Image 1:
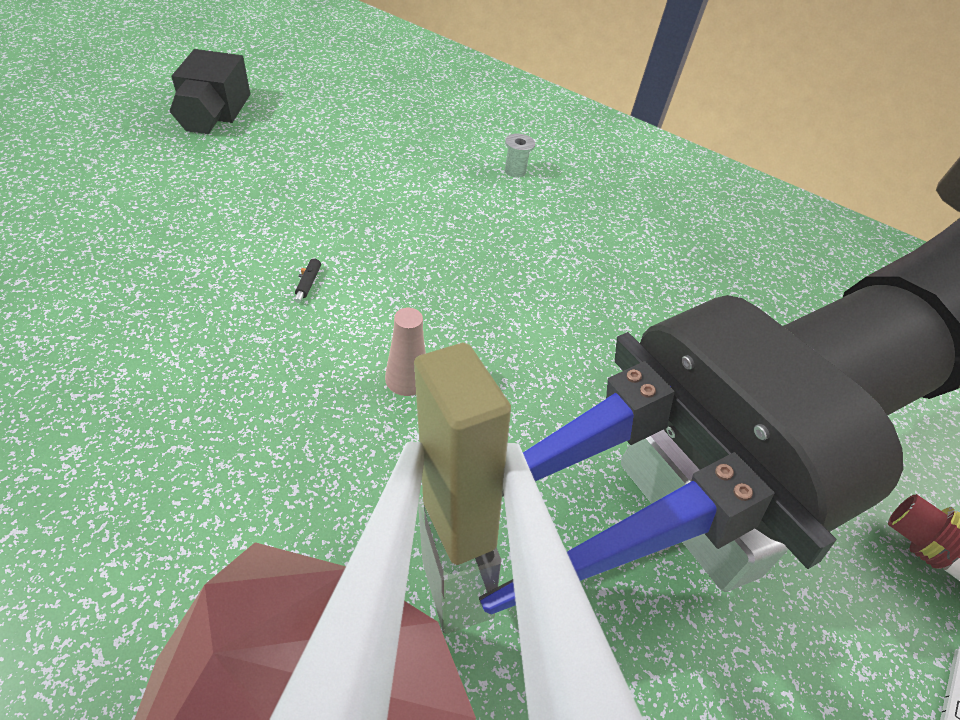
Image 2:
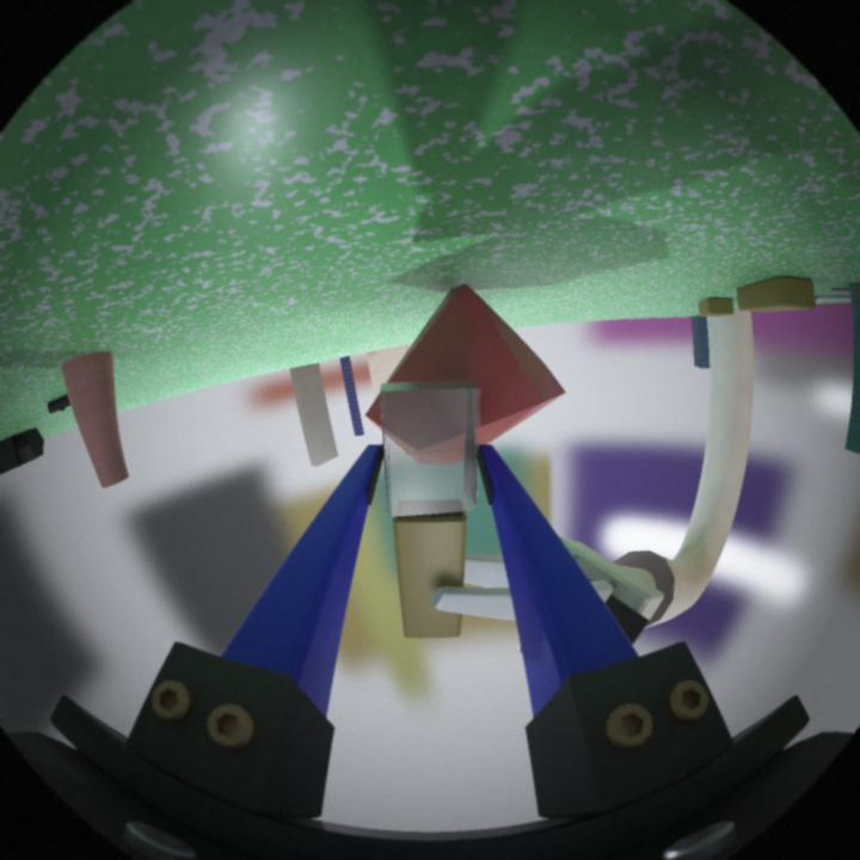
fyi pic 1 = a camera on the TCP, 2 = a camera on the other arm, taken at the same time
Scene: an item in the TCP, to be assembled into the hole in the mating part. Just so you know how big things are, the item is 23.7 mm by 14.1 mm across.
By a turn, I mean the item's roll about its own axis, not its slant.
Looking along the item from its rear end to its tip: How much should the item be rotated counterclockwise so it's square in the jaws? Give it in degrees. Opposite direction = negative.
-25
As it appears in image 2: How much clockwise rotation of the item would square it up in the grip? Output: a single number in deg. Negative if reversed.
-25
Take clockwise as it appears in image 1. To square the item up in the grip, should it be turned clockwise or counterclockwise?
Clockwise
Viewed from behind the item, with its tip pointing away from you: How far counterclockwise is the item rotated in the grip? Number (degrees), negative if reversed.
25
